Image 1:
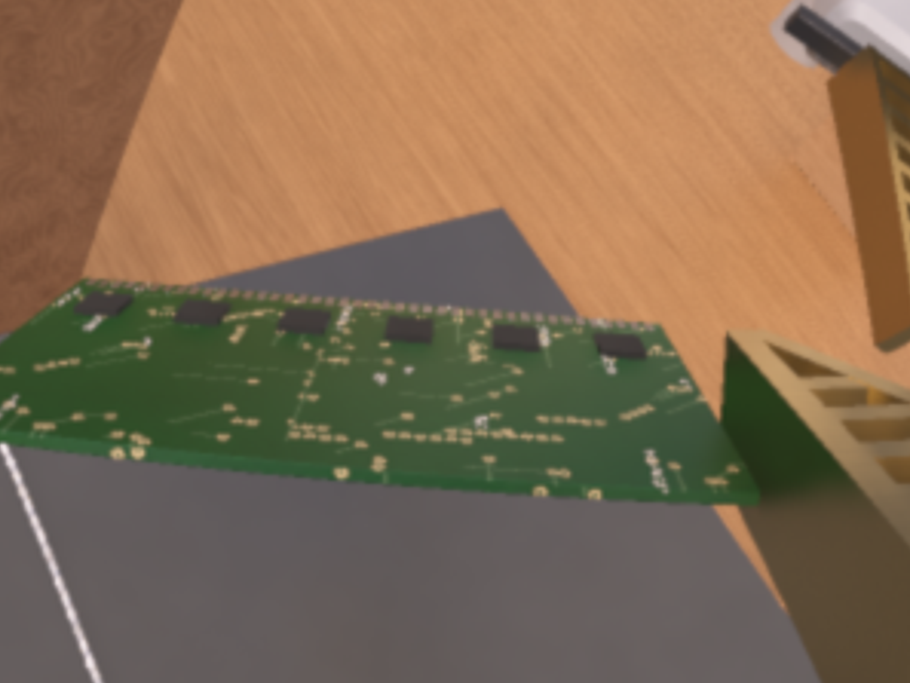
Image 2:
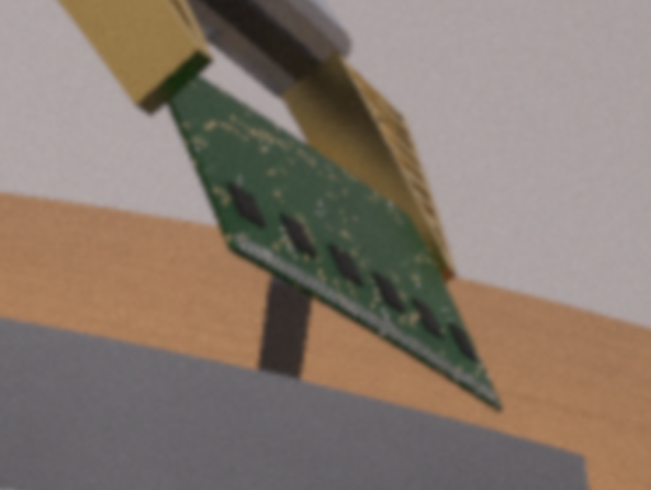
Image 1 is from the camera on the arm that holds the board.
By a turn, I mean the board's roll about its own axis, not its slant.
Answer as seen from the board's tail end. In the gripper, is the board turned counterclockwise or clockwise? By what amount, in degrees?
clockwise, 5.6 deg
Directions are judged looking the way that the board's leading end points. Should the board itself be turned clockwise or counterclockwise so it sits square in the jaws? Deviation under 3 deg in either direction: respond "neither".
counterclockwise
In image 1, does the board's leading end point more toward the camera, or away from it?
away
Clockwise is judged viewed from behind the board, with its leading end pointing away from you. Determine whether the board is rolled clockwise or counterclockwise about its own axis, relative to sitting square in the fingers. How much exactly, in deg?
clockwise, 5.6 deg
